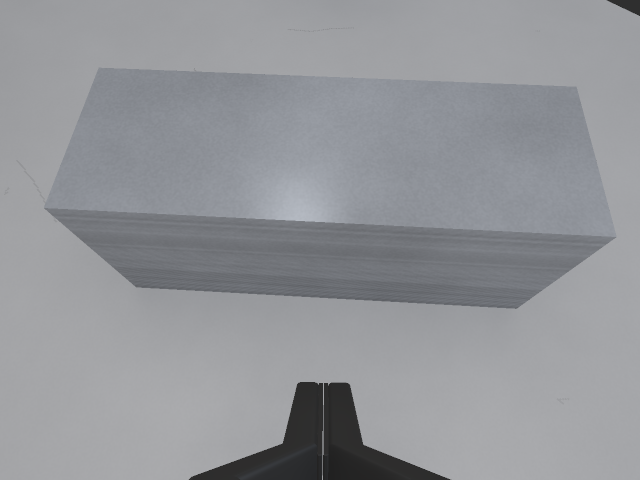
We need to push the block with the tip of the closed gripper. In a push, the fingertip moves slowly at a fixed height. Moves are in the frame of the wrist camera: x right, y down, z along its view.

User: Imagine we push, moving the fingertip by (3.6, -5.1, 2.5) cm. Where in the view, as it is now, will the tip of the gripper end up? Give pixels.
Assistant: (432, 222)

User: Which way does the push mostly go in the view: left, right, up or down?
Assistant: up

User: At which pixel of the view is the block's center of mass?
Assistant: (328, 200)

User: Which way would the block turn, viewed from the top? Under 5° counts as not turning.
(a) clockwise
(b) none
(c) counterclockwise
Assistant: c

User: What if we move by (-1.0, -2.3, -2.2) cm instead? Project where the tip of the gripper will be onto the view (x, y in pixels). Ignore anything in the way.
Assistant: (277, 344)
